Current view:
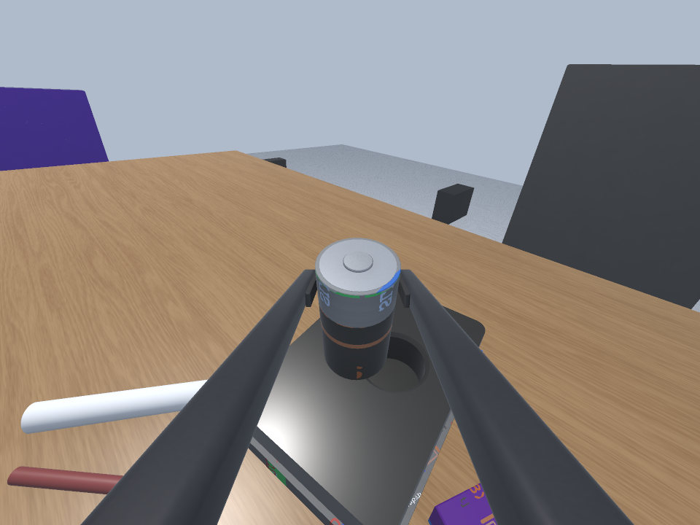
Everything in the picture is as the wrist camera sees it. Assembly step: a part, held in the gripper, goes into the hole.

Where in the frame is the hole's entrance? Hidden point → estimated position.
(393, 359)
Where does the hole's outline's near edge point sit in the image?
(393, 389)
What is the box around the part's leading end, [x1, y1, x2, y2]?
[324, 324, 387, 380]
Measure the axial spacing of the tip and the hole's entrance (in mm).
5.3
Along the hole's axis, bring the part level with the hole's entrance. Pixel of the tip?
(355, 356)
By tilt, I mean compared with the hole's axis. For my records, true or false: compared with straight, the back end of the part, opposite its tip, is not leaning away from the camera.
True
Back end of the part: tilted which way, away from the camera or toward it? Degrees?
Toward the camera, 5.5°
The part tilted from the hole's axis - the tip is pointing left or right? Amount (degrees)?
1.1° left
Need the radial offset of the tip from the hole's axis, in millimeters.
19.9
